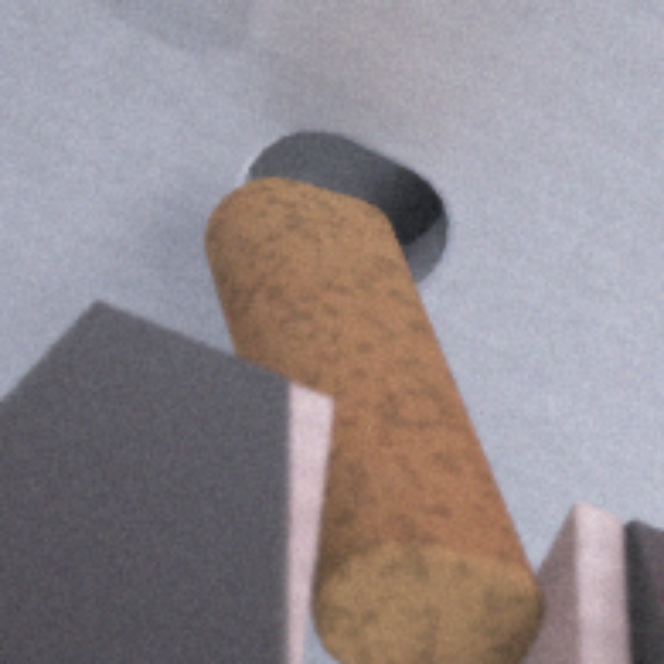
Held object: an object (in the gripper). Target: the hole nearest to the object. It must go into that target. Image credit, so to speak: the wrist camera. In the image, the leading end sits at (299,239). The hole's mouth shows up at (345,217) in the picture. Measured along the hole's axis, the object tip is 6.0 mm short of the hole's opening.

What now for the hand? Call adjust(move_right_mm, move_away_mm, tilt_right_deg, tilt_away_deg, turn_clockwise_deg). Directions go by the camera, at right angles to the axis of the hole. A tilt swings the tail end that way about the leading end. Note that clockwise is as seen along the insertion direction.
adjust(1.9, 1.6, -14, -6, 4)
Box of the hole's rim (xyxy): [240, 134, 448, 299]
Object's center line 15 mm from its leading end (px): (373,450)
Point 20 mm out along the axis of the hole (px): (329,443)
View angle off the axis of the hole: 24 degrees
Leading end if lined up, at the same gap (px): (340,277)
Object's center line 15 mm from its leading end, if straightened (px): (280,414)
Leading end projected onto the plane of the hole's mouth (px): (305,181)
